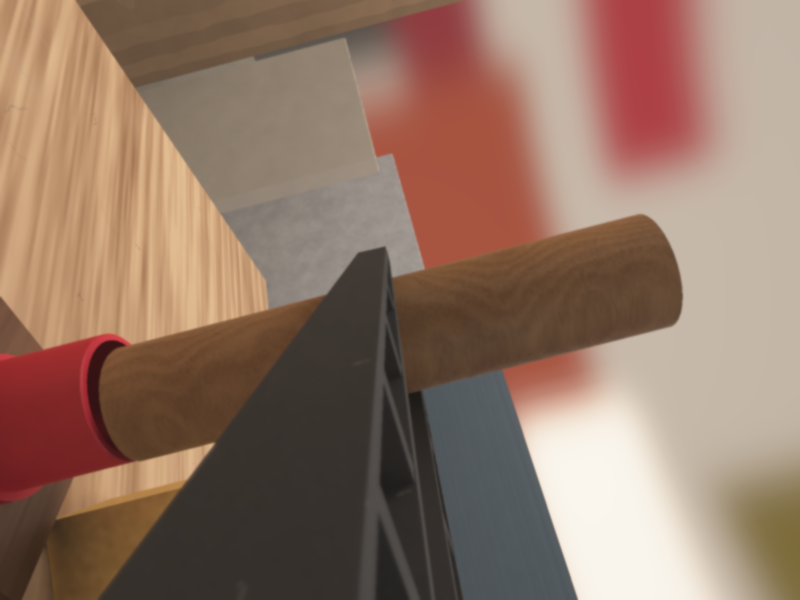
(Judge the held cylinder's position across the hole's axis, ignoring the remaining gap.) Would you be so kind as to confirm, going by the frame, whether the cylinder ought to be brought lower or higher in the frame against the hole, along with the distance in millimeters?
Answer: Higher, 2.3 mm
